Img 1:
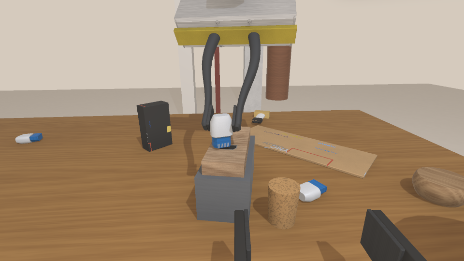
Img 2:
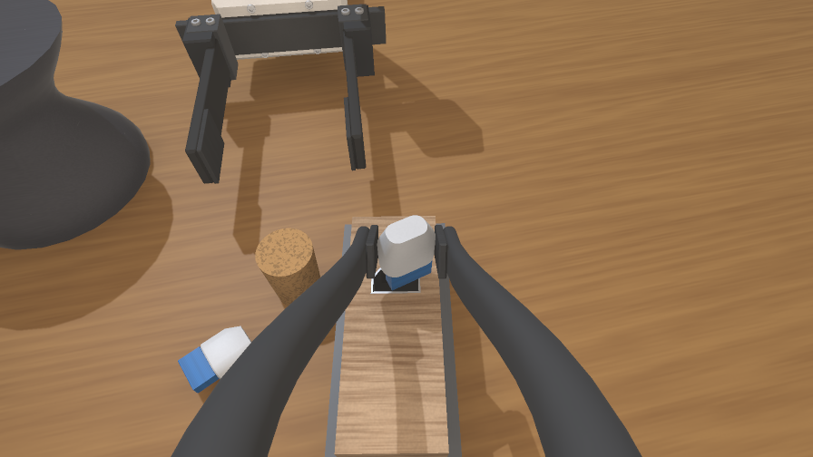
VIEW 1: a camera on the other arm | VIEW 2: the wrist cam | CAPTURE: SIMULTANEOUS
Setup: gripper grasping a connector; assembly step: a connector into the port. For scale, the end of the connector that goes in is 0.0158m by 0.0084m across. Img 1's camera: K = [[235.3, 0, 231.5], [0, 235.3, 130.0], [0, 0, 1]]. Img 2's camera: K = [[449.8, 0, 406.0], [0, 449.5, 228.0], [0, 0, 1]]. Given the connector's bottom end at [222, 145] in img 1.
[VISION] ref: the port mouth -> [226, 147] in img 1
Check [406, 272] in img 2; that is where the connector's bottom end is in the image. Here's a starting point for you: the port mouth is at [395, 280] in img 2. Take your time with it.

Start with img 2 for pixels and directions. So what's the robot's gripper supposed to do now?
Turn the connector 26 degrees clockwise, as seen from its tail end. Move the connector 4 mm left and 2 mm toward the camera. Then guide it straight in.
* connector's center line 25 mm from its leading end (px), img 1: [221, 118]
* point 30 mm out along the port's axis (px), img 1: [226, 114]
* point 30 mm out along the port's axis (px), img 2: [392, 233]
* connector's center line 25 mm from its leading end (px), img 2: [406, 234]
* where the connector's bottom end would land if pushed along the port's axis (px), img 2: [406, 275]
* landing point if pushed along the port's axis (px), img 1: [222, 147]
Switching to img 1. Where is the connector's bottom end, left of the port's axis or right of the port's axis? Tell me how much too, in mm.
left, 4 mm
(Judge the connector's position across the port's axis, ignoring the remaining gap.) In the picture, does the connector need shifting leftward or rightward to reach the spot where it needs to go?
It needs shifting rightward.
